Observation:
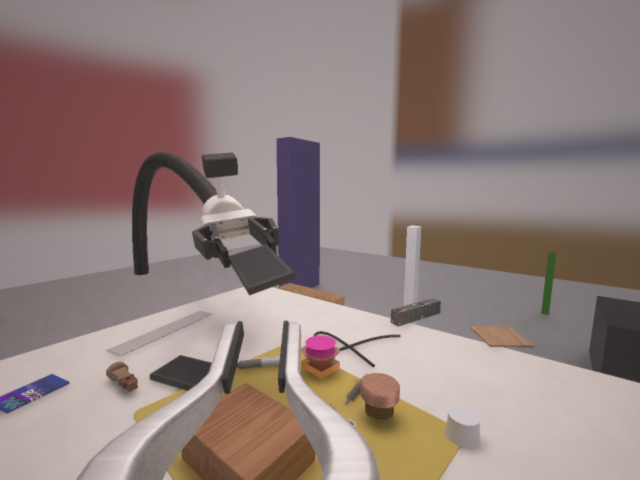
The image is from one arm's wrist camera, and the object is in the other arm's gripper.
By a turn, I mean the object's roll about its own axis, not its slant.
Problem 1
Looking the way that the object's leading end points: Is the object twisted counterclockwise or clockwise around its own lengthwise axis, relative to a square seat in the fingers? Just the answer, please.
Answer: clockwise
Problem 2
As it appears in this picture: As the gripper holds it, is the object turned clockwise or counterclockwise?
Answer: counterclockwise
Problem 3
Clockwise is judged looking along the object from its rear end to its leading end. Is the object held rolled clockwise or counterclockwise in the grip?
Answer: clockwise
